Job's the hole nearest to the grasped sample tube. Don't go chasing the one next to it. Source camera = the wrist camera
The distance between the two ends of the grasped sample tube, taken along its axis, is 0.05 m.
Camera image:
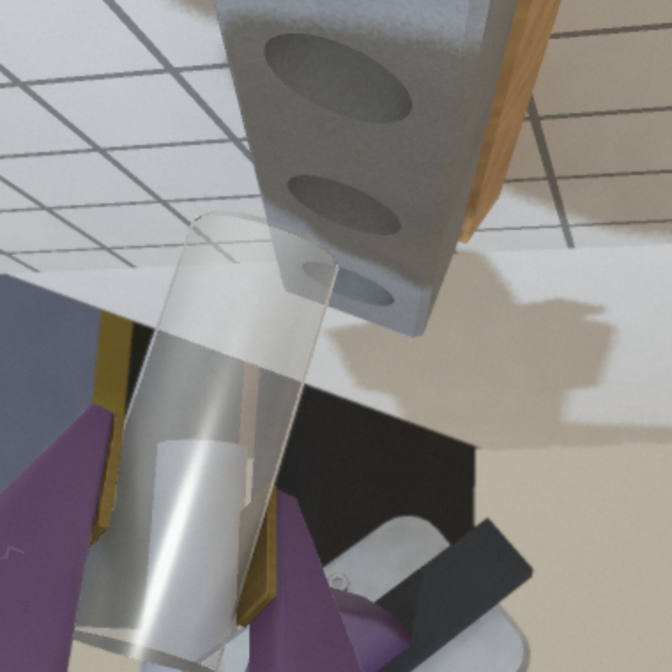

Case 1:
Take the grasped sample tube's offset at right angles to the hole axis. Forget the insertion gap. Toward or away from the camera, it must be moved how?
Toward the camera
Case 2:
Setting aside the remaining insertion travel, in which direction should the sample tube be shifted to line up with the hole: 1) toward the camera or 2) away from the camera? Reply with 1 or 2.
1
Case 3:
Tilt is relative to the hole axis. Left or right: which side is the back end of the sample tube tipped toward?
Right
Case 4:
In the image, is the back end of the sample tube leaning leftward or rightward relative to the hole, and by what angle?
Rightward, 5°
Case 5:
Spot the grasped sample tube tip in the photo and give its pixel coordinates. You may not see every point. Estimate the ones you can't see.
(267, 240)
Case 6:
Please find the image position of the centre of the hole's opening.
(337, 80)
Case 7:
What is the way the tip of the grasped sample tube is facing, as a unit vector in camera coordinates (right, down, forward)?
[0.27, -0.94, 0.23]
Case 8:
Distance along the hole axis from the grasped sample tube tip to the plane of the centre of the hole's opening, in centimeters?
2.25 cm
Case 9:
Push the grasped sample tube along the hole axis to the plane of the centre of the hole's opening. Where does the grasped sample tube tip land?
(333, 82)
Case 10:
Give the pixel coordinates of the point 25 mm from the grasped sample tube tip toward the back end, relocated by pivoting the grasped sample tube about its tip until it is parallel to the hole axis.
(186, 430)
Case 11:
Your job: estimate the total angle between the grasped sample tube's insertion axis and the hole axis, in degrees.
5
